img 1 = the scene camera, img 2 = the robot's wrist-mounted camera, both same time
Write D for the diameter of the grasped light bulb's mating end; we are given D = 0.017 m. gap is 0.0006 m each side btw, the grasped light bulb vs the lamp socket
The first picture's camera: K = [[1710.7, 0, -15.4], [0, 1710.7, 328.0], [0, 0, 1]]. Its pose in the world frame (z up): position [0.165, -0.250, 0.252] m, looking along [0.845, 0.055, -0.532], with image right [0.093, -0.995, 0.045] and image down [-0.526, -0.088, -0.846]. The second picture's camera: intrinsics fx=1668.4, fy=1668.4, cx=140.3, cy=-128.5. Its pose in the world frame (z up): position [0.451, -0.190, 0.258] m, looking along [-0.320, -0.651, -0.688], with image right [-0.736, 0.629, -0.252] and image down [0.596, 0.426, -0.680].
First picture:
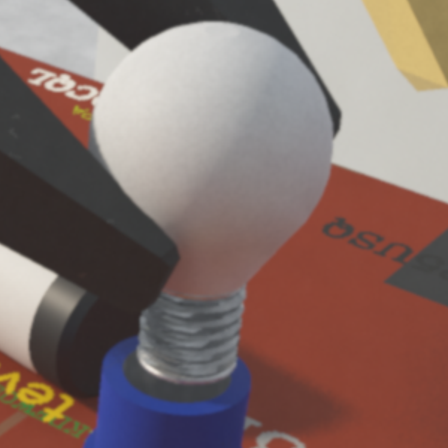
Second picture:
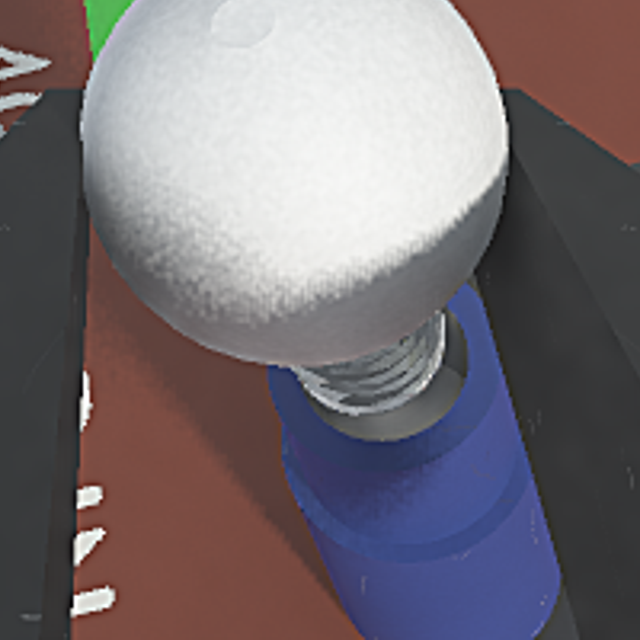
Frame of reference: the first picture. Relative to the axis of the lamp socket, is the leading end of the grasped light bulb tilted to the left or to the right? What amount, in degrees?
1° right

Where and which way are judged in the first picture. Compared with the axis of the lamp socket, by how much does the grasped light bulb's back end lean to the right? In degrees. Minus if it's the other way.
-1

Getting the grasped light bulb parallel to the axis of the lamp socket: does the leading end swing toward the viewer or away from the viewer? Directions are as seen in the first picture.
Away

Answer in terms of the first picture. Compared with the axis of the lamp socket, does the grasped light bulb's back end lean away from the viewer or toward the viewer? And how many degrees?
2° away
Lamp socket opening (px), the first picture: [176, 372]
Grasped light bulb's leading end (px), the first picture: [186, 360]
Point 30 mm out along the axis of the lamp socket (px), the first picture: [196, 214]
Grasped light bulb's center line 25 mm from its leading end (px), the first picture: [200, 226]
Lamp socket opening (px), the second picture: [382, 358]
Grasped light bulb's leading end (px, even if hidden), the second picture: [367, 342]
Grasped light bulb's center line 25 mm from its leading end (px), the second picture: [321, 223]
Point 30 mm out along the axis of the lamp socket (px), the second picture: [333, 204]
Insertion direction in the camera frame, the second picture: [0.25, 0.68, 0.69]
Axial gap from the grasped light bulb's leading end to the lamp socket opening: 2.3 mm
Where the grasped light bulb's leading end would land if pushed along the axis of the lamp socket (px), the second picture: [370, 352]
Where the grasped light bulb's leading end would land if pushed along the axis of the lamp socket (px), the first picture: [184, 371]

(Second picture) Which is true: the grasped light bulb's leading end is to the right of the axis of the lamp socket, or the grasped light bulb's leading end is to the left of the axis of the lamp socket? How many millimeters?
1.0 mm left

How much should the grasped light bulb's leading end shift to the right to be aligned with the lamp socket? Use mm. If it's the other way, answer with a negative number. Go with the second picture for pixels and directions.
1.0

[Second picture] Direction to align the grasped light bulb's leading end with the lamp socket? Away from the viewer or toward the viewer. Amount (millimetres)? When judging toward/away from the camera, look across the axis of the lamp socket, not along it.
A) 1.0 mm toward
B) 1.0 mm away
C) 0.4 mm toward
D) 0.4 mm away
A

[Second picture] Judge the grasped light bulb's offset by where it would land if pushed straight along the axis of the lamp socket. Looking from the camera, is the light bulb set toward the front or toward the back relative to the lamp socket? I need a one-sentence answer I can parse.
It is set toward the back.

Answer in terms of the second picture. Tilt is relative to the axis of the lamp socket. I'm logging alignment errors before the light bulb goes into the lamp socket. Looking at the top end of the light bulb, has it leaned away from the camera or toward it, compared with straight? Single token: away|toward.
toward

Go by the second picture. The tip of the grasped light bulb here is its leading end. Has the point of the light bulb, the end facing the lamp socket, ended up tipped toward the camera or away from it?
Away from it
